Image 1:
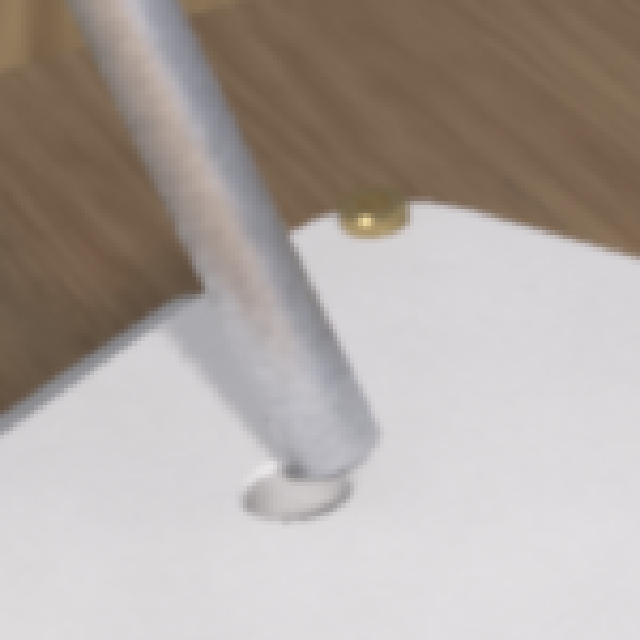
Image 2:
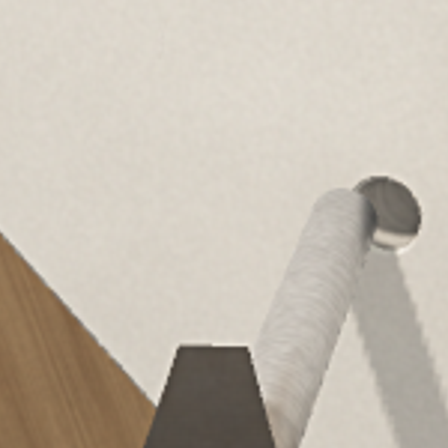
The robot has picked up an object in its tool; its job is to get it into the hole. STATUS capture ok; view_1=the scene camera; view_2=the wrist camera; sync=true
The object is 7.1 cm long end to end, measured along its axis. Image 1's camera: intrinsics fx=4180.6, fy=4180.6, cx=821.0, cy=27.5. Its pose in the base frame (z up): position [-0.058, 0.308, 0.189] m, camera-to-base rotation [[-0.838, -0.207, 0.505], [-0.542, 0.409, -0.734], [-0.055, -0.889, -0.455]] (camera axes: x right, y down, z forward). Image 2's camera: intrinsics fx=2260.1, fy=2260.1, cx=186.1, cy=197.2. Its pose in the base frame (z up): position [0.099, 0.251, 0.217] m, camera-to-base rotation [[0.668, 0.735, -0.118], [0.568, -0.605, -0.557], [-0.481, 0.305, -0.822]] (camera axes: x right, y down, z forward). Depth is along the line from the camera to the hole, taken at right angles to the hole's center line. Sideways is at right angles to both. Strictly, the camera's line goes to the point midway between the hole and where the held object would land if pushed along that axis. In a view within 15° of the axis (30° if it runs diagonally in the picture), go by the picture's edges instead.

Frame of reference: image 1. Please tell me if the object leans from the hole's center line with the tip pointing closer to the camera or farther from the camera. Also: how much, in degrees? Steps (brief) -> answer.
If it were straight, the object would be seen about 58° from end-on
It's seen about 63° from end-on
Its tail end leans 63 - 58 = 5° farther from the camera, so its tip points closer to the camera
Final answer: closer, 5°
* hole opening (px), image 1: (297, 488)
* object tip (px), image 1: (340, 457)
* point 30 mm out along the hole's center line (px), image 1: (237, 45)
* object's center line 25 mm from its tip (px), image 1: (173, 107)
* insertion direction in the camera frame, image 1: [0.06, 0.89, 0.46]
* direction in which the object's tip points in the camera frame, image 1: [0.33, 0.85, 0.42]
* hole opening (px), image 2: (384, 216)
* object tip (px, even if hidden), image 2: (345, 216)
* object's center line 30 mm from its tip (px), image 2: (281, 379)
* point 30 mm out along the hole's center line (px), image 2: (218, 342)
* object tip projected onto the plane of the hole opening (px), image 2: (354, 210)
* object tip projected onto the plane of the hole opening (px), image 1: (343, 483)

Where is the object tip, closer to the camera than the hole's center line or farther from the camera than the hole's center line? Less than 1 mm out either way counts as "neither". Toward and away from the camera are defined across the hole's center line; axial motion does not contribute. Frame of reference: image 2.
farther

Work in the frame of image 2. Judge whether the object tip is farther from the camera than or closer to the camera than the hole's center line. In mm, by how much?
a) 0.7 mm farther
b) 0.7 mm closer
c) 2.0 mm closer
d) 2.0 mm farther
d
